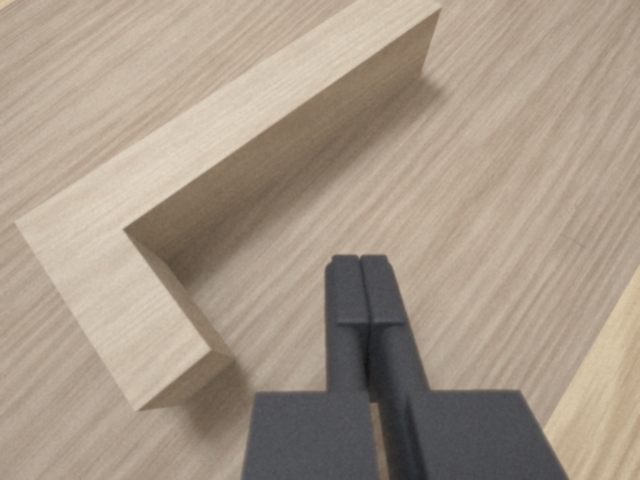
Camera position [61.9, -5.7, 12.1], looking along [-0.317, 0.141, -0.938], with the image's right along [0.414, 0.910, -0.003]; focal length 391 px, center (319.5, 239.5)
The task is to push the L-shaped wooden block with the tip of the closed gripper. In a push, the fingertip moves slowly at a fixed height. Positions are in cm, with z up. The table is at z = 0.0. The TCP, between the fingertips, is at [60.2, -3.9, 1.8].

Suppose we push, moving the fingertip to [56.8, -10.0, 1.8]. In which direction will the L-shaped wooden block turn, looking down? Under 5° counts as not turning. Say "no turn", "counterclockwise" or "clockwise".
clockwise

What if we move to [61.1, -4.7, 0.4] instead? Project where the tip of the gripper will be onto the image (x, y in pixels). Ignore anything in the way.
[341, 343]

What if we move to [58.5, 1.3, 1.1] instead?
[479, 184]

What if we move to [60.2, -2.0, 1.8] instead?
[417, 265]
